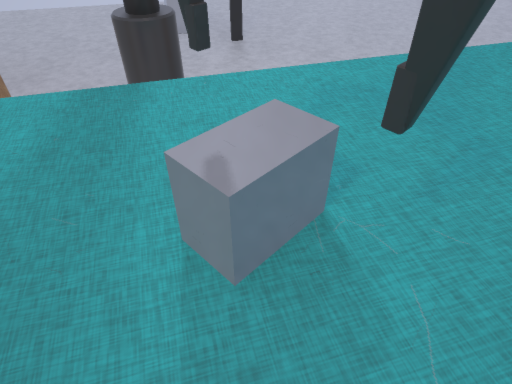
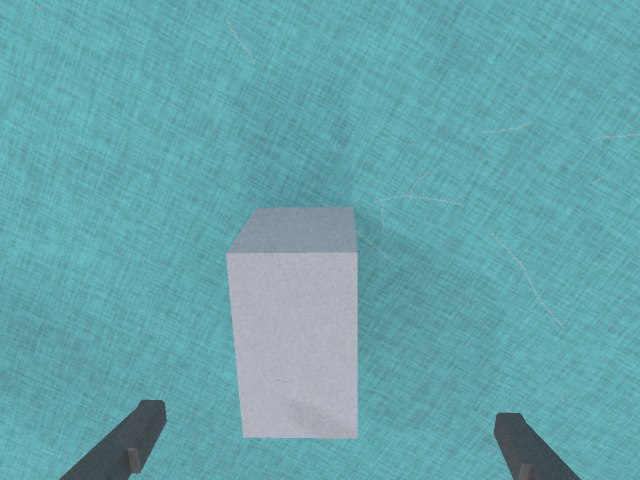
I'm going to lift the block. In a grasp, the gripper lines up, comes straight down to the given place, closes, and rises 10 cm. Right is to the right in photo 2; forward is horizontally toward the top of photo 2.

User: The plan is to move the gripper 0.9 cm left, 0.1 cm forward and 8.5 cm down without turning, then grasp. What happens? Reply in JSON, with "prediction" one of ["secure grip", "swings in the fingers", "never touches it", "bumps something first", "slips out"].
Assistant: {"prediction": "secure grip"}
